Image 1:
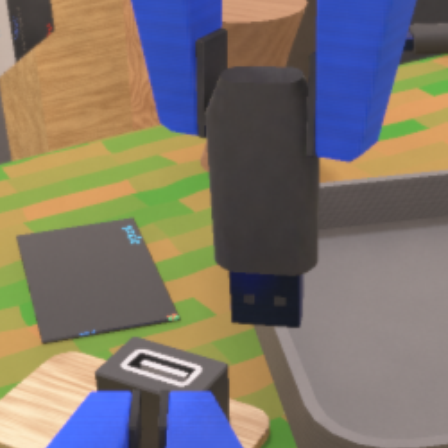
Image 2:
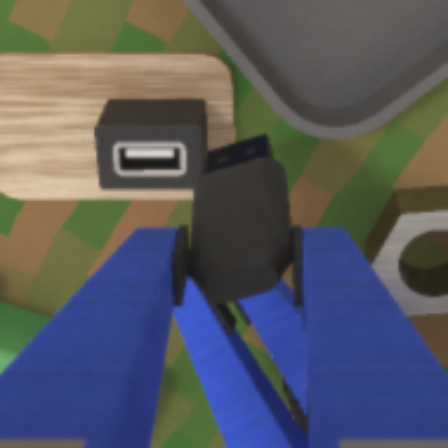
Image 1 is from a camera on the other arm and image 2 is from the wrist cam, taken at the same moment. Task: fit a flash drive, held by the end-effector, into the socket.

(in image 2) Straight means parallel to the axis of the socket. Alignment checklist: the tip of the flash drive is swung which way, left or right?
left
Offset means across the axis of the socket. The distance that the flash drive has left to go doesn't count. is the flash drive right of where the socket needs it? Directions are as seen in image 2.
yes
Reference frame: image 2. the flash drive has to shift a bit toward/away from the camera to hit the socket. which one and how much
away, 9.9 mm
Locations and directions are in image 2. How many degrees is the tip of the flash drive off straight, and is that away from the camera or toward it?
5°, toward the camera
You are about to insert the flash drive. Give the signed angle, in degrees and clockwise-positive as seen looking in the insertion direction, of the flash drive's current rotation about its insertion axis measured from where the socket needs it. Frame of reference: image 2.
-18°
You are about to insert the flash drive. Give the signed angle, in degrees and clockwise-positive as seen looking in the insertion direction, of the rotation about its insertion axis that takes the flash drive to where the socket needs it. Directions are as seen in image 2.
+18°
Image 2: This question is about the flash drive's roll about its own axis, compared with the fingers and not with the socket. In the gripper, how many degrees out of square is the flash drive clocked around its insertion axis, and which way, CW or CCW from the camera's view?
18° CCW
